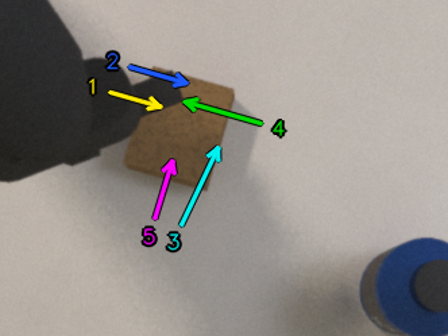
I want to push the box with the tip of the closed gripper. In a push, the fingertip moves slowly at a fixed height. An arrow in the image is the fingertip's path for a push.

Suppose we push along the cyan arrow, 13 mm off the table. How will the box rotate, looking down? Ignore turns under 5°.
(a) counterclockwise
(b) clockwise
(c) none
a
